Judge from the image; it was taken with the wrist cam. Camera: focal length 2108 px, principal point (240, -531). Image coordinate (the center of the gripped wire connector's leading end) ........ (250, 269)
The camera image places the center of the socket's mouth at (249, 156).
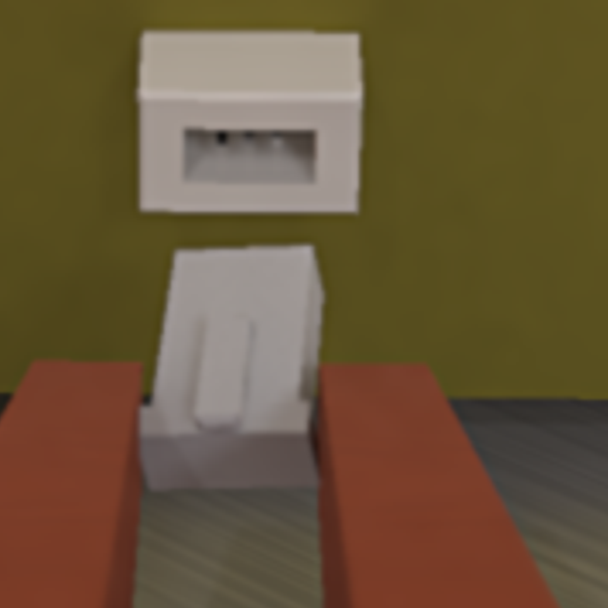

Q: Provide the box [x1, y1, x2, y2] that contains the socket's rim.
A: [182, 128, 317, 184]

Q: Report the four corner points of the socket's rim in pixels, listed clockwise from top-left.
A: (182, 128), (317, 129), (316, 184), (182, 183)

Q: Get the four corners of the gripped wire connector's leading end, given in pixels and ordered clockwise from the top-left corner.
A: (176, 248), (312, 242), (323, 290), (189, 295)

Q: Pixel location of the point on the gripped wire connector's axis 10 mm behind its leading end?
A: (234, 402)

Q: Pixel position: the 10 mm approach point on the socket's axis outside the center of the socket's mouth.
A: (249, 264)

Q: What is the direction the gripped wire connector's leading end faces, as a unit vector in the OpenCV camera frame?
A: [0.10, -0.49, 0.87]

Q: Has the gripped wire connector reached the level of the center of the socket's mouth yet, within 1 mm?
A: no

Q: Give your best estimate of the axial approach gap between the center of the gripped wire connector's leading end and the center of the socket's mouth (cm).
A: 1.22 cm

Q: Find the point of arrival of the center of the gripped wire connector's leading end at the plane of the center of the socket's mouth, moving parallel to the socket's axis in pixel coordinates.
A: (249, 136)

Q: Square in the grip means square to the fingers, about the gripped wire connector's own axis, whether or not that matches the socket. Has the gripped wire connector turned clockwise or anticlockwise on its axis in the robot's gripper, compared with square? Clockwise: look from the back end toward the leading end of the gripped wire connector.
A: anticlockwise

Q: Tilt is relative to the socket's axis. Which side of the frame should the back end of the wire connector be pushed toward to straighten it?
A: Right

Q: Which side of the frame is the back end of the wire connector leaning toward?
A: Left

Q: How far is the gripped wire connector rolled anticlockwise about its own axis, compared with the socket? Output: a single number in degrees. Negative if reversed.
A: 10.3

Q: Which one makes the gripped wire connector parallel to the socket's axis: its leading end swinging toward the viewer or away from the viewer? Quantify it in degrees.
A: away, 3.9°

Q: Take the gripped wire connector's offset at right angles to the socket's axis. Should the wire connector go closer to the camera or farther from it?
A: Farther

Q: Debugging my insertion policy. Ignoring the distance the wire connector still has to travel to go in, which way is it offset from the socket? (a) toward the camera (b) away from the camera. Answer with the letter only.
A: a

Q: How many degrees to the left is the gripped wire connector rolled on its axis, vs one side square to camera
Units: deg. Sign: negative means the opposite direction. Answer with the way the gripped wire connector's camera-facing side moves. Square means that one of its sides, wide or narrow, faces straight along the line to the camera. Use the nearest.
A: 14.5
